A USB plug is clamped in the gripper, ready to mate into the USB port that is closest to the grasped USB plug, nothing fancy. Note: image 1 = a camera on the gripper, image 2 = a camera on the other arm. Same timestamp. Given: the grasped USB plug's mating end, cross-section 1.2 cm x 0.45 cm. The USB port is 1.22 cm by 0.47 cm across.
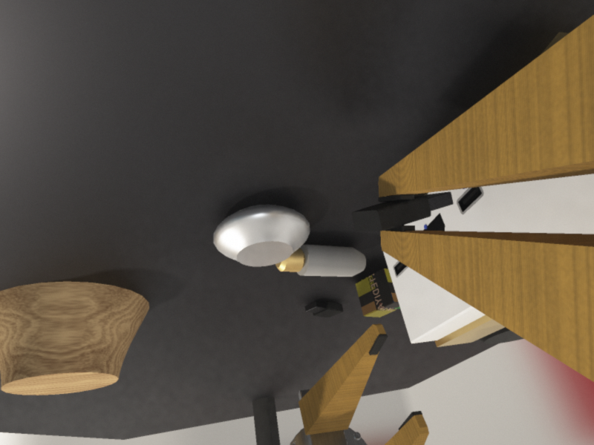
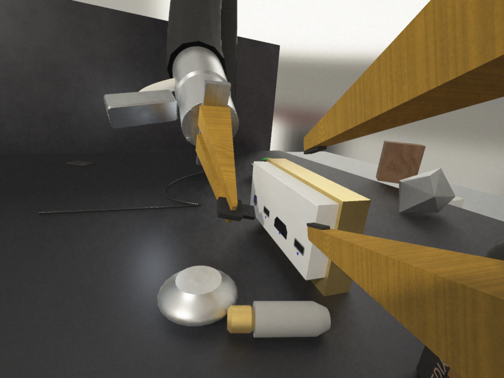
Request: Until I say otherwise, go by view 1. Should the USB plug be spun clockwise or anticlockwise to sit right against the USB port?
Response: anticlockwise
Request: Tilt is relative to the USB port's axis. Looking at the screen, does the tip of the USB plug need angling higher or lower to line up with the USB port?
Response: Lower
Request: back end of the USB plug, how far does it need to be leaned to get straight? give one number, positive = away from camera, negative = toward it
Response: +7°
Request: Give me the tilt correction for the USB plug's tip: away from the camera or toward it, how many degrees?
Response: Toward the camera, 7°
